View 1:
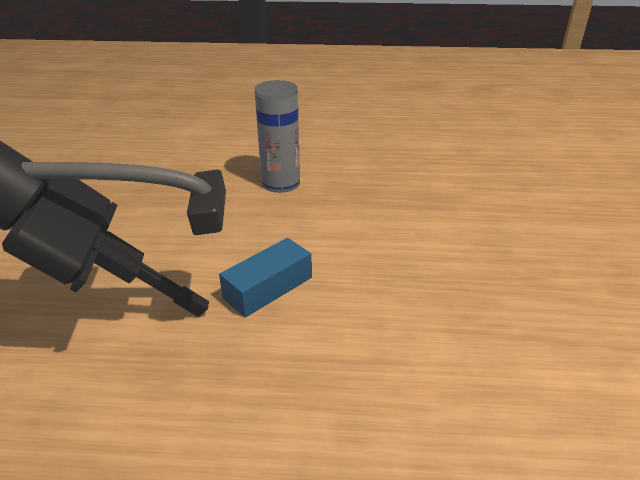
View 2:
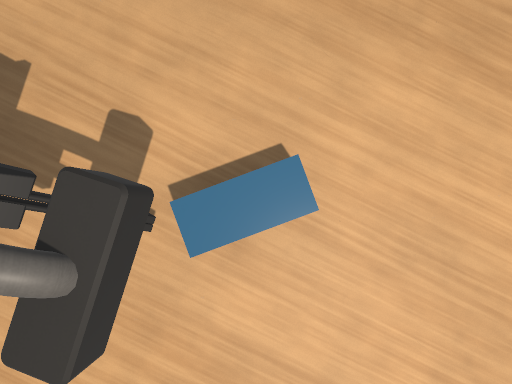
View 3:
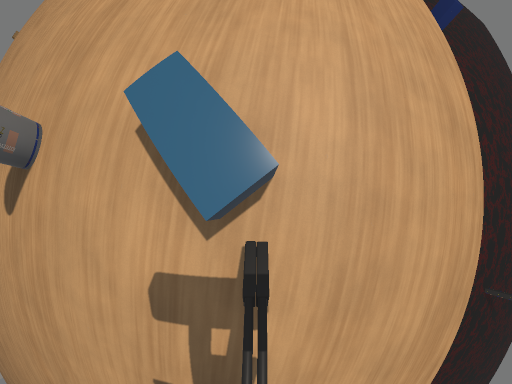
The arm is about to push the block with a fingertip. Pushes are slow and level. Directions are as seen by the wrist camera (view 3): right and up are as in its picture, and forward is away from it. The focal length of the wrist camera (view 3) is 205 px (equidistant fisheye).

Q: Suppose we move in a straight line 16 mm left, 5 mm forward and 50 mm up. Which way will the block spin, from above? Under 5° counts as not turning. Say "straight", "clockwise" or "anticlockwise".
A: anticlockwise

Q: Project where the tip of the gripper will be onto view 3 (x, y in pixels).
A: [228, 157]
